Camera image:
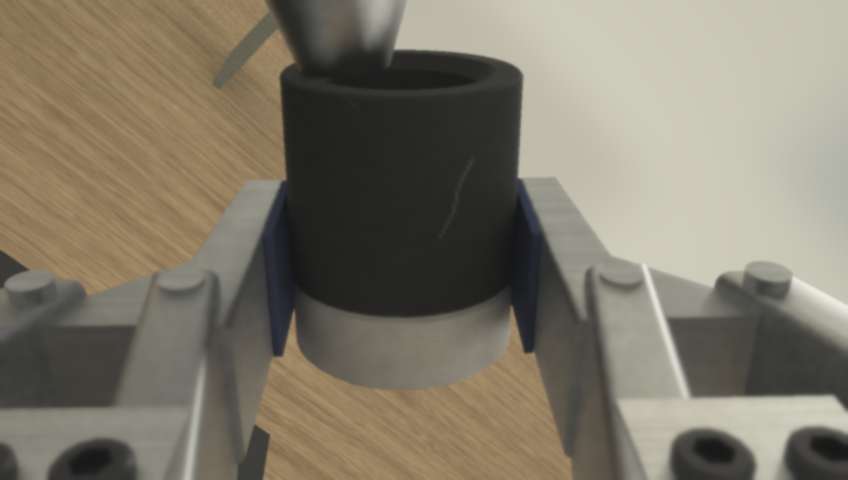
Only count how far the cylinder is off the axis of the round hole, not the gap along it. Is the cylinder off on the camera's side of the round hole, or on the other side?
the camera's side
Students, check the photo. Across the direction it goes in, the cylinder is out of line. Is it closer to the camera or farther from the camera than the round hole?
Closer
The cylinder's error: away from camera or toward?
Toward the camera.
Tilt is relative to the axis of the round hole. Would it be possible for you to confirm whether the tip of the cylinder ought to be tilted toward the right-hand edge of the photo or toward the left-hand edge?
It ought to be tilted toward the left-hand edge.
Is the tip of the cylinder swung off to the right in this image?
Yes.
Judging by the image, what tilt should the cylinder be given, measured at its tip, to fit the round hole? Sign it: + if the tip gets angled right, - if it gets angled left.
-4°
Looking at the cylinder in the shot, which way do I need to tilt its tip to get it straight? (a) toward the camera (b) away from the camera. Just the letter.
a
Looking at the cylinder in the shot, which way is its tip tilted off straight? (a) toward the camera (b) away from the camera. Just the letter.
b
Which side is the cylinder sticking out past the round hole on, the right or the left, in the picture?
left
